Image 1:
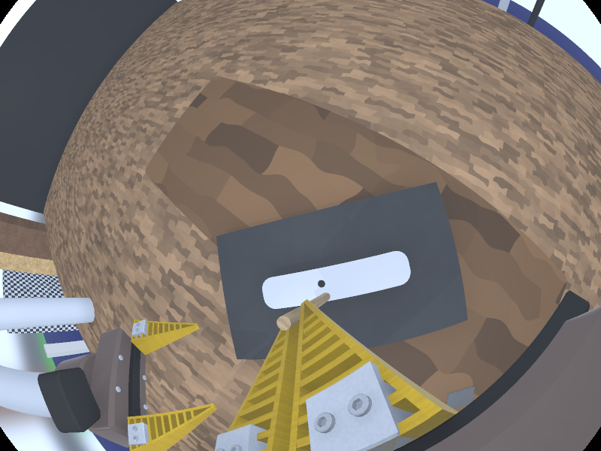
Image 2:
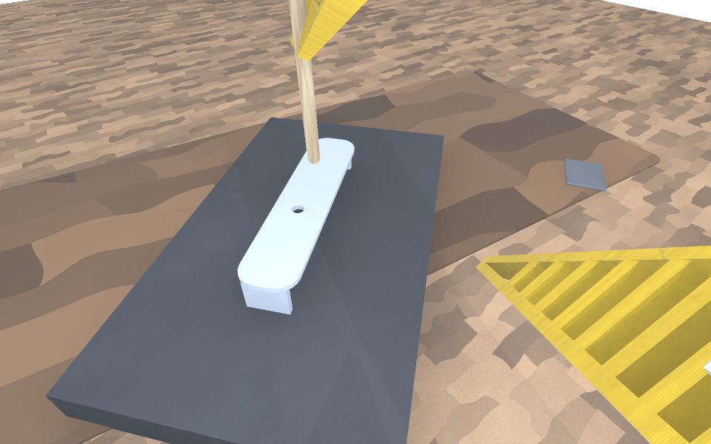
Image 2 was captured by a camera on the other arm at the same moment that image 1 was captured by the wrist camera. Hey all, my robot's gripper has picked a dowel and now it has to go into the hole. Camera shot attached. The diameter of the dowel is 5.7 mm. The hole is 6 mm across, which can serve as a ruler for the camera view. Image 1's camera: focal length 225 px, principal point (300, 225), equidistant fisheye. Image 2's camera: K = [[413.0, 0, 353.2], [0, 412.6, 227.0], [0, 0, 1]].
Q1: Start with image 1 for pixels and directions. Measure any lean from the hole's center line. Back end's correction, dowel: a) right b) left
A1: a
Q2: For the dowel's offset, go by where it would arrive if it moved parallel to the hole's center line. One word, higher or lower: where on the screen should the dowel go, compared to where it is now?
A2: higher
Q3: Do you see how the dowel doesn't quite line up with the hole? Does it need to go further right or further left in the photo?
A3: It needs to go further left.
